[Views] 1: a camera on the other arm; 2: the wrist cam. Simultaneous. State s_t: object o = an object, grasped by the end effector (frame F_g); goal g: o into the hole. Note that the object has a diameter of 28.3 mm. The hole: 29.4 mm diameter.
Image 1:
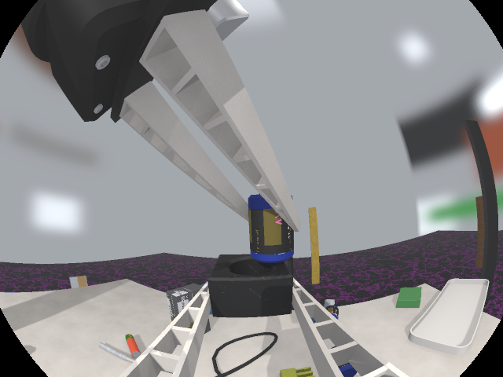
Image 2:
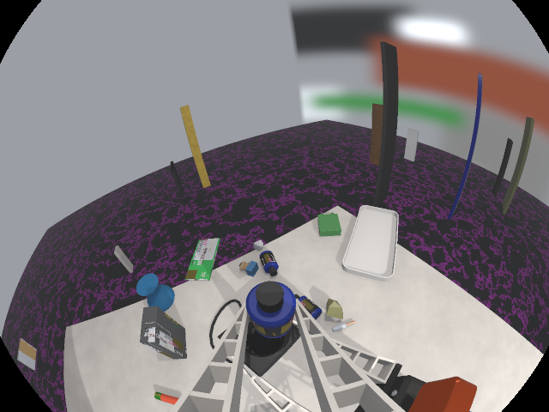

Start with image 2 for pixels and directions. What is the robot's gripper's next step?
Move the object 8.4 mm left and 11.3 mm down in the image. Then guide it straight in.
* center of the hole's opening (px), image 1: [251, 264]
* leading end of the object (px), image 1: [272, 256]
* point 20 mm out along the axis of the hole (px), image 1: [249, 235]
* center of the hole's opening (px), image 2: [261, 335]
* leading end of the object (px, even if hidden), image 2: [272, 320]
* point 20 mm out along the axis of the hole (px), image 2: [259, 330]
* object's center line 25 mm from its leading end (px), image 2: [271, 310]
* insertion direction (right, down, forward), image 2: [0.00, 0.79, 0.62]
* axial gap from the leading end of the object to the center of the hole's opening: 4.4 mm
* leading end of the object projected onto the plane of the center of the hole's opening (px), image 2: [273, 322]
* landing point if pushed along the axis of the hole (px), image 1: [272, 262]
